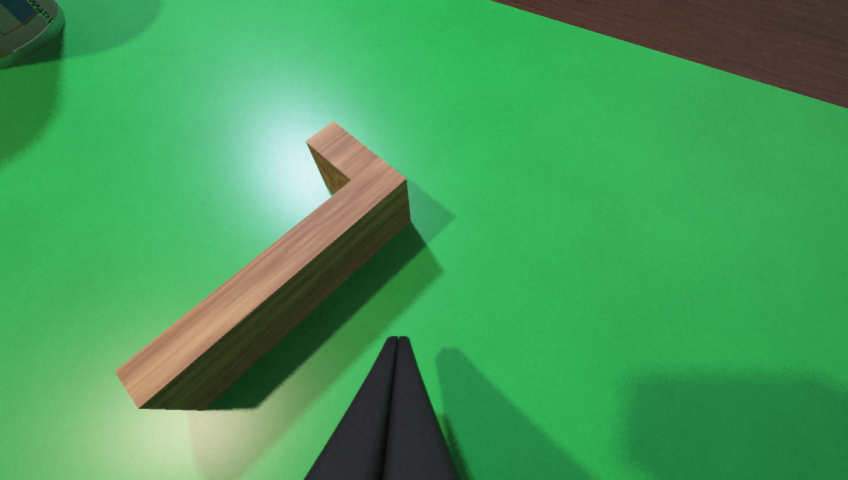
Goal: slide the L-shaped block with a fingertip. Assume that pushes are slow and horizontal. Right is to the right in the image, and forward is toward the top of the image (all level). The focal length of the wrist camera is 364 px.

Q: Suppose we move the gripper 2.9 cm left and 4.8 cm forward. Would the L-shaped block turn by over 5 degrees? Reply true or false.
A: true

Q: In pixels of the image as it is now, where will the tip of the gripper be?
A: (327, 214)
